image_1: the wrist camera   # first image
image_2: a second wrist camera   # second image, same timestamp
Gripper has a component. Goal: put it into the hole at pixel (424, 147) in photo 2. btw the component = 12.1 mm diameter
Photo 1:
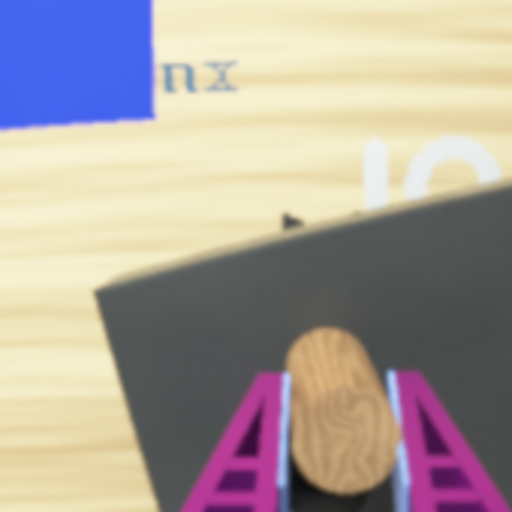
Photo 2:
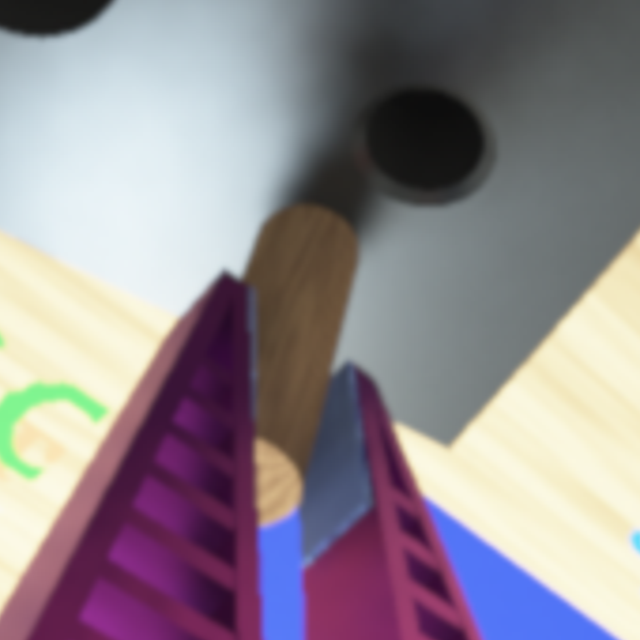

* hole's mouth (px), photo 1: [326, 489]
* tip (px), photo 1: [327, 369]
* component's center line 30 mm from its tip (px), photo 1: [342, 422]
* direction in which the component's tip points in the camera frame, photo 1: [-0.06, -0.28, 0.96]
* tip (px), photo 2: [307, 249]
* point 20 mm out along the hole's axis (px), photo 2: [406, 256]
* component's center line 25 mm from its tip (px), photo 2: [263, 392]
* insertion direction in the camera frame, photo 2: [0.18, -0.68, 0.71]
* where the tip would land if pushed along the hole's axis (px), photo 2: [309, 242]
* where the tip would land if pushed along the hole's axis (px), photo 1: [327, 367]
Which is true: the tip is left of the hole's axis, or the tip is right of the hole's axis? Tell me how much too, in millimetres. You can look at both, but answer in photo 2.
left, 10 mm
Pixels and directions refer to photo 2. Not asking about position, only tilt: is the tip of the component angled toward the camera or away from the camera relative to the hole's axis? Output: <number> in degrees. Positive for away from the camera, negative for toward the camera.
1
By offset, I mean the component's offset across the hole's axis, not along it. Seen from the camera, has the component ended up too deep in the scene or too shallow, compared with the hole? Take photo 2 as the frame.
Too deep
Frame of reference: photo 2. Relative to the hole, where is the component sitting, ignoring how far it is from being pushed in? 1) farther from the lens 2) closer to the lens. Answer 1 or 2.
1
